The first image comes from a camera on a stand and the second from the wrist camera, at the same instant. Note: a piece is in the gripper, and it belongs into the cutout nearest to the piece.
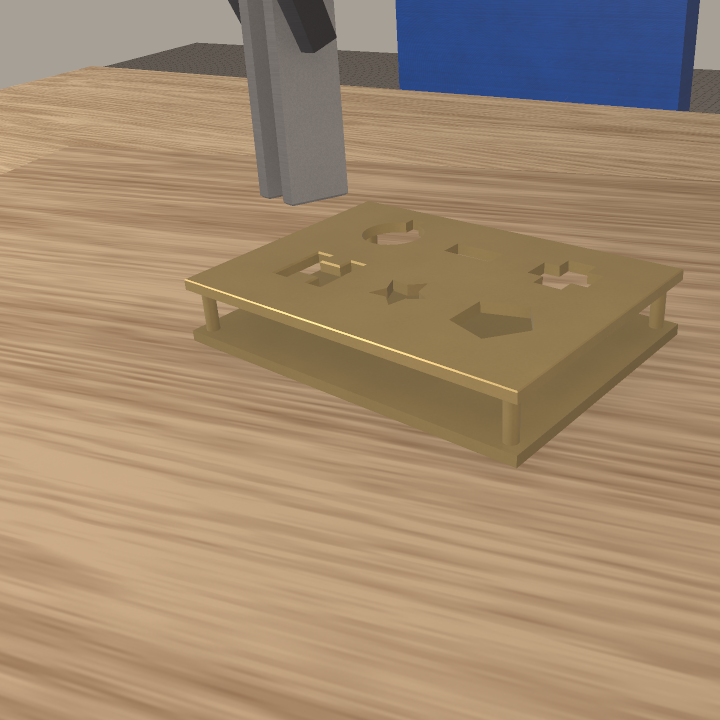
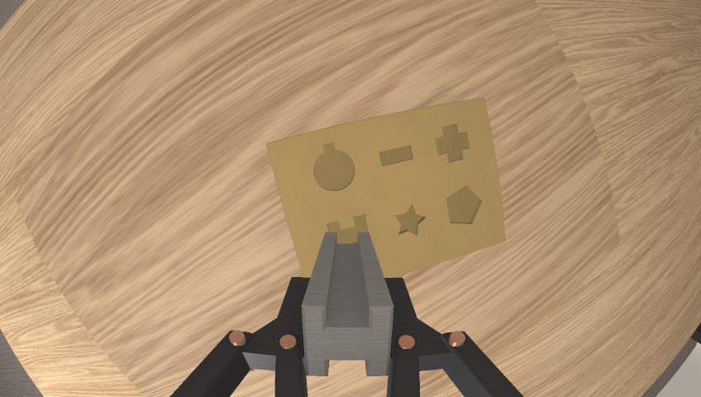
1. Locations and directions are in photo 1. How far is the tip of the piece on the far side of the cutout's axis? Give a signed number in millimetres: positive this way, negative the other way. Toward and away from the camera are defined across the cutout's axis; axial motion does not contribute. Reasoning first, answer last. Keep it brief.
Photo 1: leading end at (304, 196), cutout at (319, 268)
Photo 2: leading end at (347, 252), cutout at (350, 237)
Let g be the gap along the axis, d the offset away from photo 1's camera, and s the offset to the right in photo 1
s ≈ -2.9 mm
In photo 1 it looks 25.5 mm out along the axis: 0.93 g + 0.38 d = 25.5
In photo 2 it looks 7.2 mm out along the axis: 0.3 g - 0.71 d - 0.63 s = 7.2
Solving: g = 26.0 mm, d = 3.4 mm
So: +3.4
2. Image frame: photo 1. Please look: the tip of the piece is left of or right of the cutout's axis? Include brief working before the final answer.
Leading end at (304, 196), cutout at (319, 268)
Gap along the axis ≈ 26.1 mm
Pushed straight in, it lands at (310, 265)
Its miss has a component of 8.0 px left
Scale that way ≈ 2.77 px/mm
Offset = 8.0 / 2.77 = 2.9 mm
So: Left
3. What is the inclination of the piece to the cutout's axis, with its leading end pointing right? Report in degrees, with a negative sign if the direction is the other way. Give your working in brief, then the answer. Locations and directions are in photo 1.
Leading end at (304, 196)
50 mm back along its center line: (289, 46)
If it were straight, that would be at (289, 48)
The difference has a component of 0.6 px right
At about 3.06 px/mm, that's 0.6 / 3.06 = 0.2 mm
Its tail end leans asin(0.2 / 50) = 0° that way
So: 0
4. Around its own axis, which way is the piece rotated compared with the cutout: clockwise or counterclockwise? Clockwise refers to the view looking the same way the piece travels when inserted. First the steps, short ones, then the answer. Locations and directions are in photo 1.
Across its leading end, its midline runs from (278, 201) to (329, 191)
Matched to the cutout, that would run from (282, 202) to (324, 190)
So it's rolled about 14° clockwise
So: Clockwise
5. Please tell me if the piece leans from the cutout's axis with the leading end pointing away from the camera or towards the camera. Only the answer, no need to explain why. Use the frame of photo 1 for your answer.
Towards
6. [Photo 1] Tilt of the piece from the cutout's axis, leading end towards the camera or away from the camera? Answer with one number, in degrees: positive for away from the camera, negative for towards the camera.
-6
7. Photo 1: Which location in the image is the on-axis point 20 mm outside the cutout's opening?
(314, 215)
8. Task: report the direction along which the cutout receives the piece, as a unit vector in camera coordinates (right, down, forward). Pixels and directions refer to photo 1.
[0.07, 0.88, 0.47]
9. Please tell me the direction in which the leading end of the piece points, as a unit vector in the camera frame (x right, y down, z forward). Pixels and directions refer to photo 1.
[0.07, 0.92, 0.38]
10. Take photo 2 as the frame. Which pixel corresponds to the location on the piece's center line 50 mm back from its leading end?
(347, 291)
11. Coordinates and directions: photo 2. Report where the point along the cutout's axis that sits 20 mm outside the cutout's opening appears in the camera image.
(354, 247)
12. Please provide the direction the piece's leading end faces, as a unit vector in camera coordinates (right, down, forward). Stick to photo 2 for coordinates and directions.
[-0.01, -0.10, 0.99]
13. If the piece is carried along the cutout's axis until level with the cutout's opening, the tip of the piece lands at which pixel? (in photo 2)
(343, 238)
